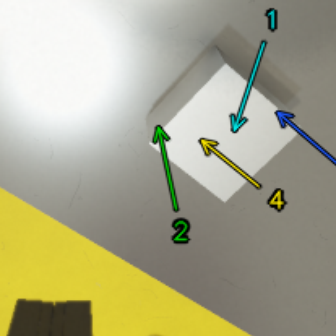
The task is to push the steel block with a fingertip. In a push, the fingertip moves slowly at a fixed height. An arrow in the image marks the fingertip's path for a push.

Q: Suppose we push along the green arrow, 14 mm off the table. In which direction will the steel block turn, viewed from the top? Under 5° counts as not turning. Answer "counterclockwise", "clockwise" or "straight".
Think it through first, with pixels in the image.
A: The push goes from [176, 209] to [158, 127].
In the image, it goes mostly up.
The center of mass is at [219, 123].
The push's line passes left of the center of mass.
Pushing up, left of the center of mass, turns it clockwise.
Answer: clockwise
